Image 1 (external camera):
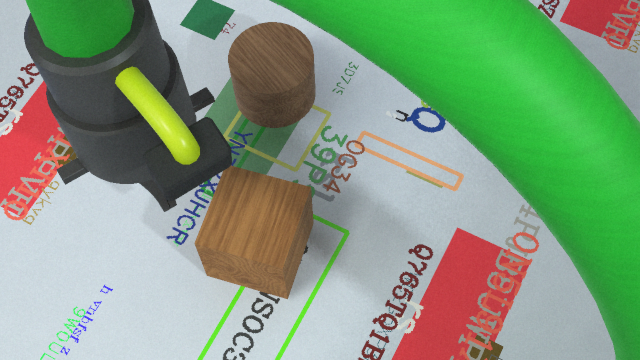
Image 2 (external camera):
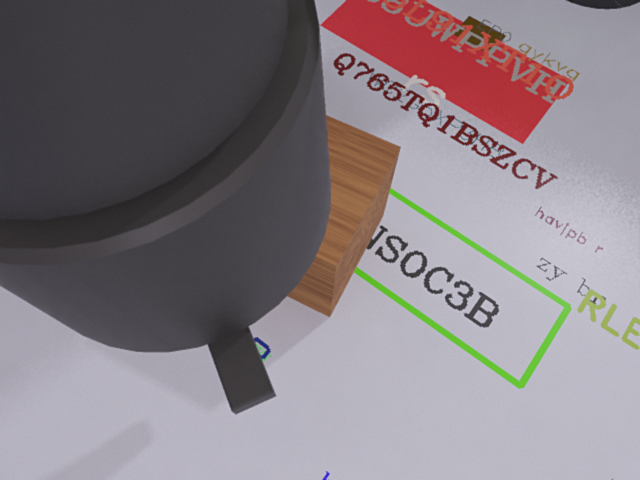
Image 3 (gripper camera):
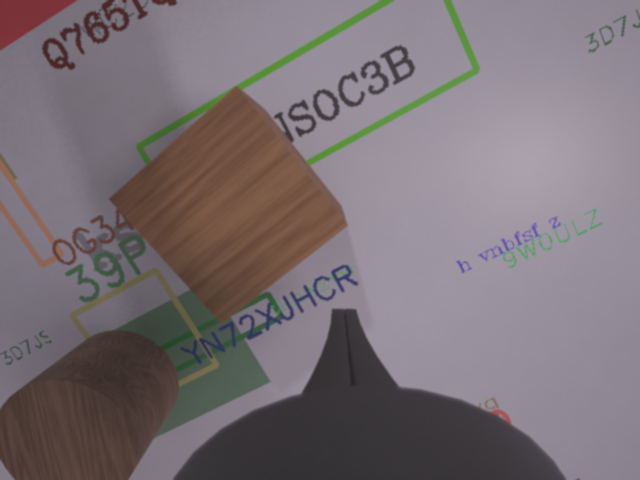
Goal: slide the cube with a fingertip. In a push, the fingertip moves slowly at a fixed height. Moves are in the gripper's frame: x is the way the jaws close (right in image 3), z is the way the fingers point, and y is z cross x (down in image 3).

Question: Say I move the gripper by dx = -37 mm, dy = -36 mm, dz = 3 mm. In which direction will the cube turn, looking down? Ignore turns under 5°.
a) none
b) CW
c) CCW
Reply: a
